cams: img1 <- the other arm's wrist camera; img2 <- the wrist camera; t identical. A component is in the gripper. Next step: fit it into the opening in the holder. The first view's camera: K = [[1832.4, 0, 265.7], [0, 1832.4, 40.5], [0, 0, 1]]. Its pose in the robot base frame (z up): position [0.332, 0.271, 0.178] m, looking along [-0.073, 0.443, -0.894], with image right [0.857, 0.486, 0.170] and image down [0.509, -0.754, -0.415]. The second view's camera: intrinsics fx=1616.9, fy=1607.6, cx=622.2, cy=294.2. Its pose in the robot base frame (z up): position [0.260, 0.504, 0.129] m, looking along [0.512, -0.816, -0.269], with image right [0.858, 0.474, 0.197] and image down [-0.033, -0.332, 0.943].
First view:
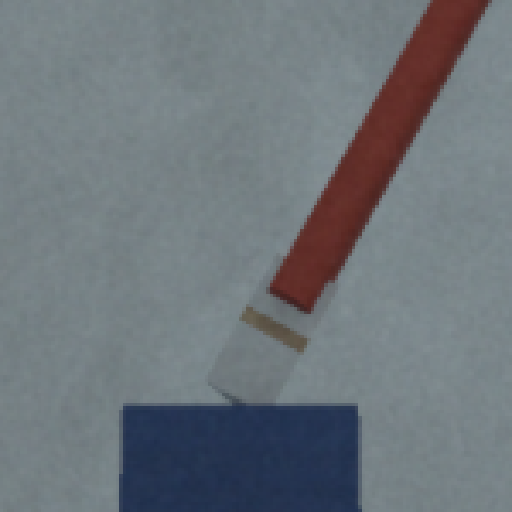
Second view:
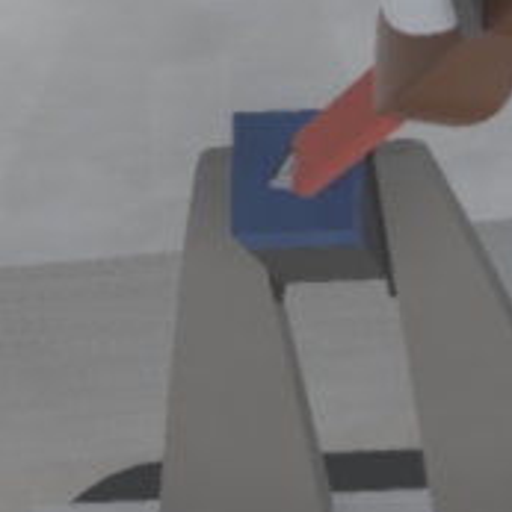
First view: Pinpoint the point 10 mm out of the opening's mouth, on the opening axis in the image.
(241, 290)
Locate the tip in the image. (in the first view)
(236, 401)
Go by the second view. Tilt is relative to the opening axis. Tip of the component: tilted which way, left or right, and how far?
29.2° to the left
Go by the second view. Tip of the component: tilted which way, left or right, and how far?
29.2° to the left
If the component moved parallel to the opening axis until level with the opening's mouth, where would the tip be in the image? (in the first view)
(236, 420)
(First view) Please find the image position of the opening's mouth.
(240, 423)
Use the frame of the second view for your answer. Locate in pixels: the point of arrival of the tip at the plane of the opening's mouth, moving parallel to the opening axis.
(289, 181)
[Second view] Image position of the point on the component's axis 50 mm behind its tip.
(426, 62)
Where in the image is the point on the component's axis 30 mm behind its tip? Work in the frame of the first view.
(425, 65)
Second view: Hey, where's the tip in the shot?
(287, 178)
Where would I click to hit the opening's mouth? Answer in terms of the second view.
(291, 170)
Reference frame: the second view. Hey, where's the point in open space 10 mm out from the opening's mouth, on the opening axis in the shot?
(275, 149)
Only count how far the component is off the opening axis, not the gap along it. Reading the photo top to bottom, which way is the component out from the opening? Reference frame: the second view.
Toward the bottom
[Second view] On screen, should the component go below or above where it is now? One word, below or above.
above
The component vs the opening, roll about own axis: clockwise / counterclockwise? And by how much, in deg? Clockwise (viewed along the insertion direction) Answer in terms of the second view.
clockwise, 2.0°
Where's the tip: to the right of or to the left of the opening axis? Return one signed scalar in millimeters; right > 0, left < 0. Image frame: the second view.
0
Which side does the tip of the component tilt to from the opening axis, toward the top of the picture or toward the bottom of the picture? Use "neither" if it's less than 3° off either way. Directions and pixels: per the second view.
neither
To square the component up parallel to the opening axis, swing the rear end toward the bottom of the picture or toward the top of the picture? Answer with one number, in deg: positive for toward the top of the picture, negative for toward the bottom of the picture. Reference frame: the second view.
-0.9
